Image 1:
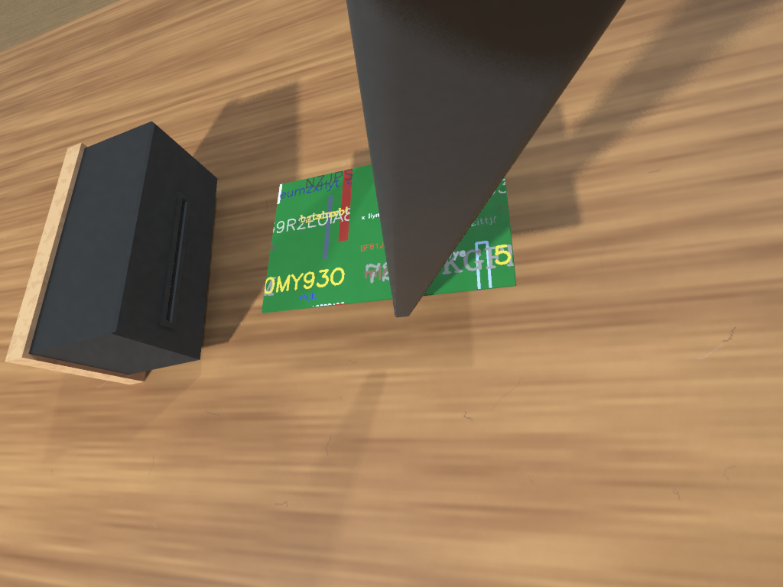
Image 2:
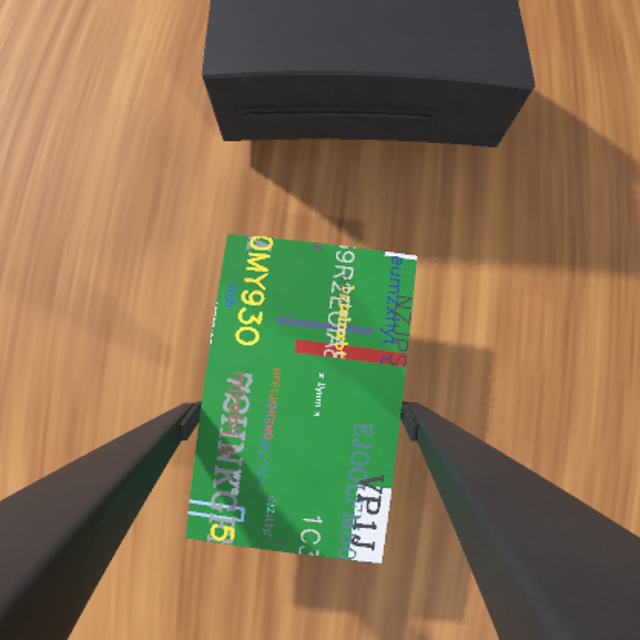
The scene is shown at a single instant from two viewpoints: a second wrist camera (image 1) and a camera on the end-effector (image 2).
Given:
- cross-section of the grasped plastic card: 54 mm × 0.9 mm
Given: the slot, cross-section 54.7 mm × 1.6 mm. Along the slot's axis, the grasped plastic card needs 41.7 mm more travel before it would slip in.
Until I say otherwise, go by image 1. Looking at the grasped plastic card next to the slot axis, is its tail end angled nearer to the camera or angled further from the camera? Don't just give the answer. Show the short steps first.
Tip at (271, 244)
50 mm back along its center line: (397, 223)
If it were straight, that would be at (397, 209)
The difference has a component of 2.6 px nearer to the camera
At about 0.58 px/mm, that's 2.6 / 0.58 = 4.5 mm
Its tail end leans asin(4.5 / 50) = 5° that way, so its tip points further from the camera
=> Nearer
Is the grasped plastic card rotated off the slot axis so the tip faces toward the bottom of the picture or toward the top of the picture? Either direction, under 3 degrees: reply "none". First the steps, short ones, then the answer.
Tip at (271, 244)
50 mm back along its center line: (397, 223)
If it were straight, that would be at (397, 209)
The difference has a component of 13.2 px toward the bottom of the picture
At about 2.98 px/mm, that's 13.2 / 2.98 = 4.4 mm
Its tail end leans asin(4.4 / 50) = 5° that way, so its tip points toward the top of the picture
=> Up
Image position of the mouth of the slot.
(177, 256)
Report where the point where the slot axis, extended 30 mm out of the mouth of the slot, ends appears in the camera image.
(241, 237)
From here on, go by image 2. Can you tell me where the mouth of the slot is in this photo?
(338, 113)
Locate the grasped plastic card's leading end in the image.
(322, 243)
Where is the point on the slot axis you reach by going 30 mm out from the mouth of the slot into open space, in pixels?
(339, 202)
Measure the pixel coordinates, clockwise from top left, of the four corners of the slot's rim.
(249, 113), (426, 115), (426, 118), (249, 116)
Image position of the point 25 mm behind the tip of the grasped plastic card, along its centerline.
(310, 329)
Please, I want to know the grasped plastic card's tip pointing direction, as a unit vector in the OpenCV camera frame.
[0.12, -0.99, 0.04]
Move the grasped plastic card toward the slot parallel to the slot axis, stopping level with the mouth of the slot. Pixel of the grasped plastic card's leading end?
(321, 117)
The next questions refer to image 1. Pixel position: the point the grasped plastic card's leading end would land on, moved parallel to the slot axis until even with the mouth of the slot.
(181, 270)
